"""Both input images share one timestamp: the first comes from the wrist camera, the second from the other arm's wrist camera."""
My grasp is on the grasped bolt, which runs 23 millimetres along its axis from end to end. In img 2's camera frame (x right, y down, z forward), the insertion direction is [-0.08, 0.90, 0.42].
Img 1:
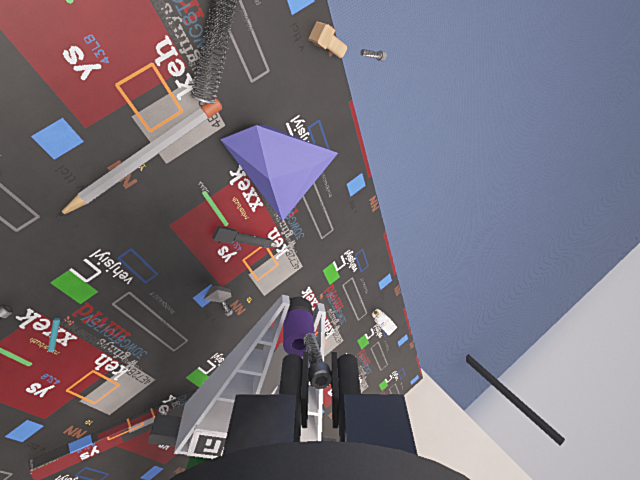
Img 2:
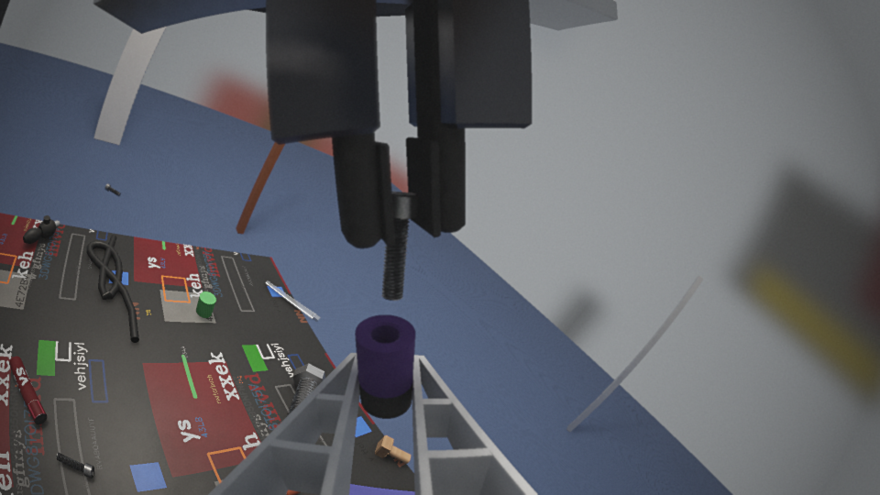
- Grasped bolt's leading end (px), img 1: (309, 338)
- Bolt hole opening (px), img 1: (299, 345)
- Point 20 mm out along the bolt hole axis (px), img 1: (301, 387)
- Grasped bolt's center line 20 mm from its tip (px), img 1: (319, 373)
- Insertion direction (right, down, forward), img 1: [-0.08, -0.52, 0.85]
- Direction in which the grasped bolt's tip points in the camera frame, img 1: [-0.18, -0.38, 0.91]
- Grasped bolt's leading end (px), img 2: (392, 296)
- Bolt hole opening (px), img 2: (385, 332)
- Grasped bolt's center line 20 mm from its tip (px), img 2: (399, 208)
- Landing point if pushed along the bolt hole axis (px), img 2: (392, 310)
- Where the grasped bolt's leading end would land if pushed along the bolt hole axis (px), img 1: (309, 331)
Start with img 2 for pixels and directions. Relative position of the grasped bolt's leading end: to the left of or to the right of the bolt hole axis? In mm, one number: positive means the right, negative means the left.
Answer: 1
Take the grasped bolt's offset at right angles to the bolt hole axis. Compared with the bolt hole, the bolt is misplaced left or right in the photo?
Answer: Right
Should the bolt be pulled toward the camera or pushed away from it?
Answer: pulled
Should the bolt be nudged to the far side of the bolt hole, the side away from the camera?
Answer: No
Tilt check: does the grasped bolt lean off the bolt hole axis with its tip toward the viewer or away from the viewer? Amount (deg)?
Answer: Toward, 10°
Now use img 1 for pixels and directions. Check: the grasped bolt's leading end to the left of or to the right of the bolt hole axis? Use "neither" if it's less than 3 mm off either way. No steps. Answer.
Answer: Right
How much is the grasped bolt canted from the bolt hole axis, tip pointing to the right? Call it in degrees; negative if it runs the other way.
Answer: -6
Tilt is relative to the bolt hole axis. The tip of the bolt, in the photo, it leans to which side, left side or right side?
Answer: left
